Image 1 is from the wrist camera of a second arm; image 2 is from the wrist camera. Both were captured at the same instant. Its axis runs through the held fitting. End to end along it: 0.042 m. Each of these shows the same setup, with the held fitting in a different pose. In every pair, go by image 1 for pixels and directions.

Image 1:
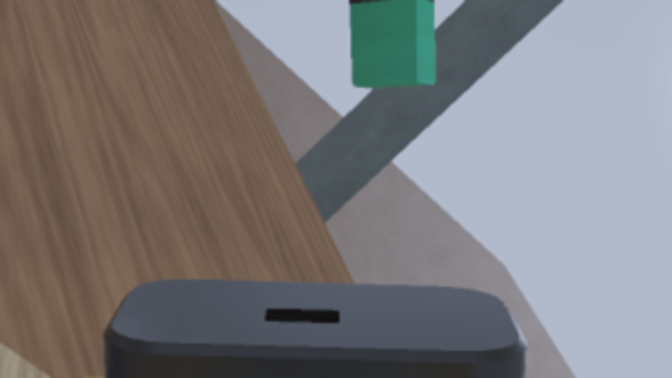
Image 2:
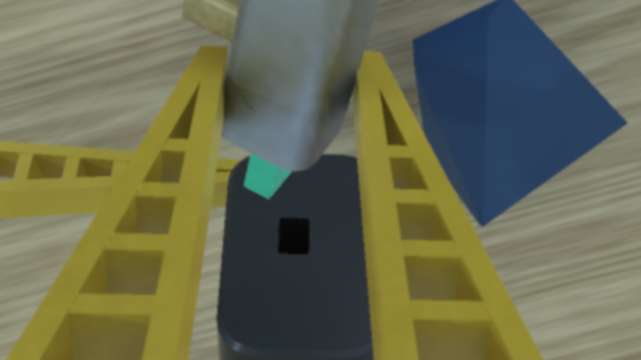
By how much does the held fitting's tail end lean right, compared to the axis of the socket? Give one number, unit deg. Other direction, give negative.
-4
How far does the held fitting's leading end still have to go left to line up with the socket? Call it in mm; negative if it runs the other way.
+8.5
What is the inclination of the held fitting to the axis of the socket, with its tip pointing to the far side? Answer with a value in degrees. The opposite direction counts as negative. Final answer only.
-9
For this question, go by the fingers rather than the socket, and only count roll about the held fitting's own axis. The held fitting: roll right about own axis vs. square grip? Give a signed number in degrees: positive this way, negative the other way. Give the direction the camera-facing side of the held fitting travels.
-27
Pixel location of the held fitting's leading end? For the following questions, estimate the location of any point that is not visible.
(393, 85)
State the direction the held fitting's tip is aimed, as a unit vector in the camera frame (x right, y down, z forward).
[0.03, 0.97, 0.25]
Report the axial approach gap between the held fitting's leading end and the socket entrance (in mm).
24.1 mm

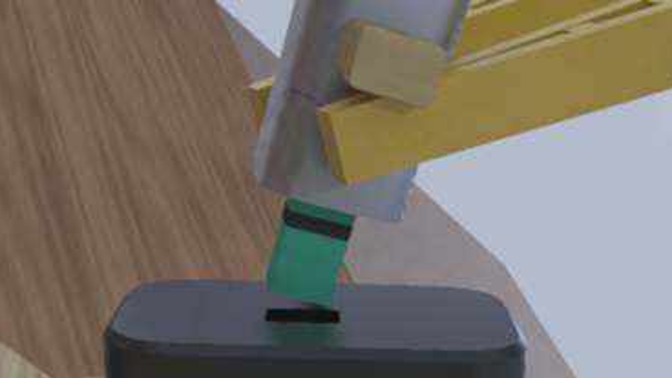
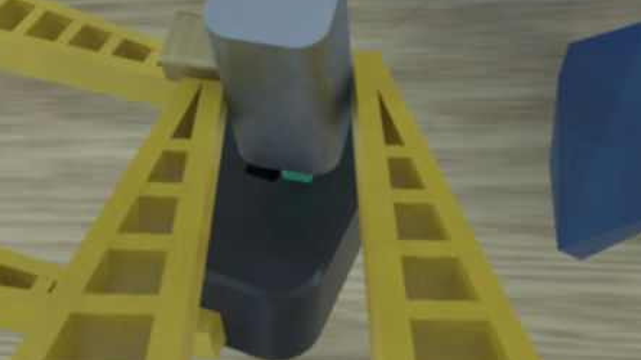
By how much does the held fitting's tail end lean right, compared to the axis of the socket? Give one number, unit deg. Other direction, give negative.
+15
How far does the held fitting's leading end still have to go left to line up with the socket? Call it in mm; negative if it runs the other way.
-0.7
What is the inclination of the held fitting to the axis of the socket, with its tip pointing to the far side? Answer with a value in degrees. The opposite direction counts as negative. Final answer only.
+1
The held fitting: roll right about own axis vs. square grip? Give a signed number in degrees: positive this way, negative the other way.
-12
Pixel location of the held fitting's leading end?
(296, 293)
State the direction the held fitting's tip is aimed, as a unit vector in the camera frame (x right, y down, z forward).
[-0.29, 0.88, 0.38]
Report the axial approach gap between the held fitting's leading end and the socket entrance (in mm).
1.1 mm

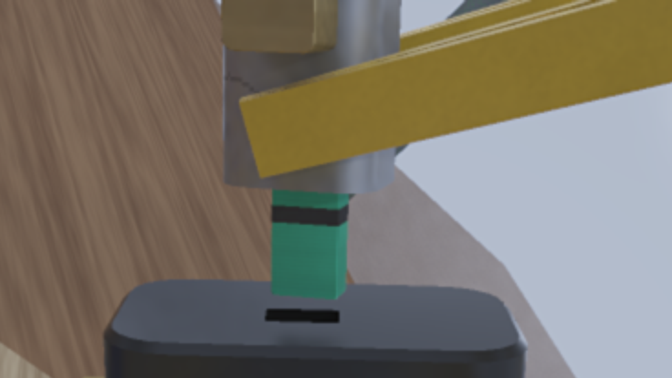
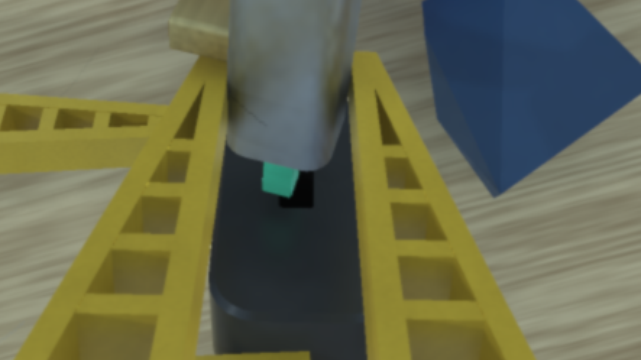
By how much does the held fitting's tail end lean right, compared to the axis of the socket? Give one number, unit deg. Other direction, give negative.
0
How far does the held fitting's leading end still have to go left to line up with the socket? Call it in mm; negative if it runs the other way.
+0.6
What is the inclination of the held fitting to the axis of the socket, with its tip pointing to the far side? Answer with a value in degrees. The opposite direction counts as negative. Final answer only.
-2
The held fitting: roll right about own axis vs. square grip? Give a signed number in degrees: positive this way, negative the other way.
-14
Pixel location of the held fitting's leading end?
(308, 293)
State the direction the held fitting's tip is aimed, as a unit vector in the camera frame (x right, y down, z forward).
[-0.03, 0.93, 0.36]
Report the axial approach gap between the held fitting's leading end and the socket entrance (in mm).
3.0 mm

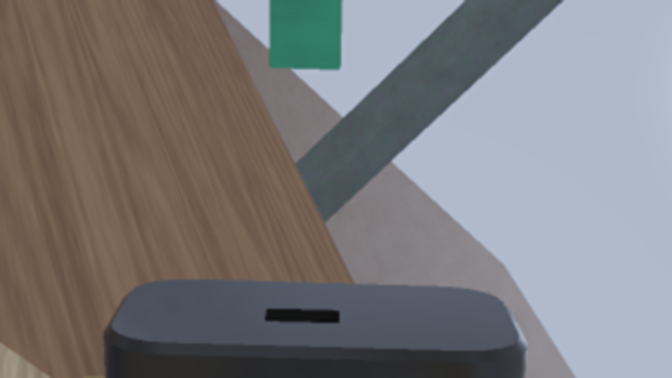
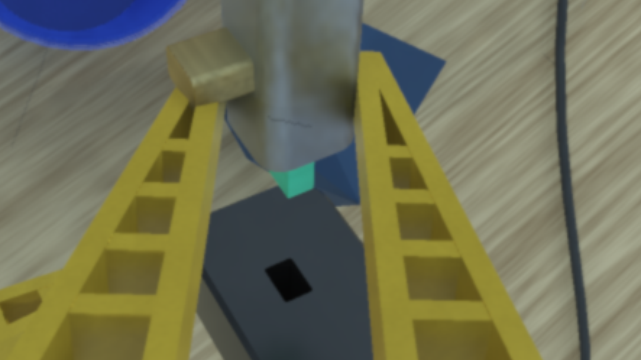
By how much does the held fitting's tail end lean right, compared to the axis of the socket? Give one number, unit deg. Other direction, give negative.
0
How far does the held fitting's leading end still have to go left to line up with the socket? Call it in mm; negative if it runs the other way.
-0.2
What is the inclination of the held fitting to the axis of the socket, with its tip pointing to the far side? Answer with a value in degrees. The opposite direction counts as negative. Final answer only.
0
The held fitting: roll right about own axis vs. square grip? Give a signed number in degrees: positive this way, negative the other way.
+30
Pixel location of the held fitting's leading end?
(305, 67)
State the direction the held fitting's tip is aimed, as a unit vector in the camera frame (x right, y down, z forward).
[-0.04, 0.91, 0.40]
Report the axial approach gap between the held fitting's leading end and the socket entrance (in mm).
25.1 mm
